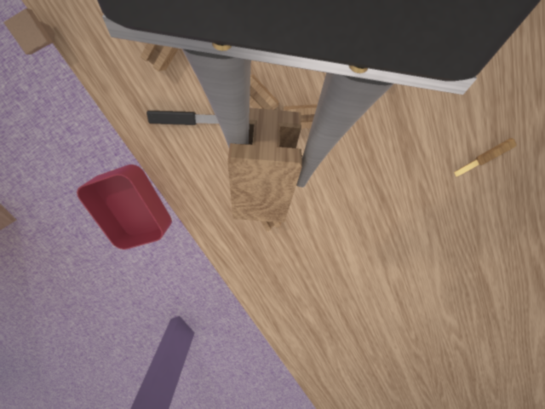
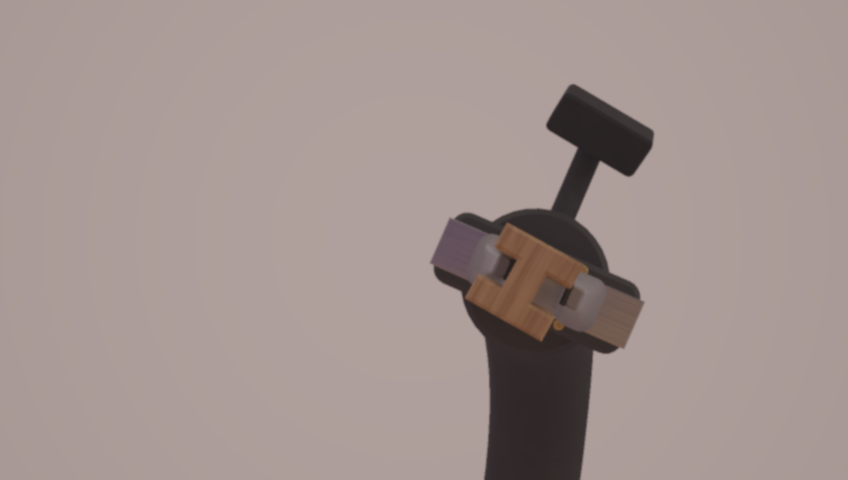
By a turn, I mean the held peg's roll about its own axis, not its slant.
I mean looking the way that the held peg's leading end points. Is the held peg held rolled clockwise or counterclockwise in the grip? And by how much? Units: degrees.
counterclockwise, 5°
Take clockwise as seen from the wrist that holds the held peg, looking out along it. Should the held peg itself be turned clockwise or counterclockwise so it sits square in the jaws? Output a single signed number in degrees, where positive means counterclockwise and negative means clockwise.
-5
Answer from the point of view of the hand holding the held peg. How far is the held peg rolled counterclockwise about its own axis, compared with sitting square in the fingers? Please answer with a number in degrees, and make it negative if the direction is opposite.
5
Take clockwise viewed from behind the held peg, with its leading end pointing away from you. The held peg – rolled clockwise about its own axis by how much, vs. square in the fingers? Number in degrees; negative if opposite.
-5
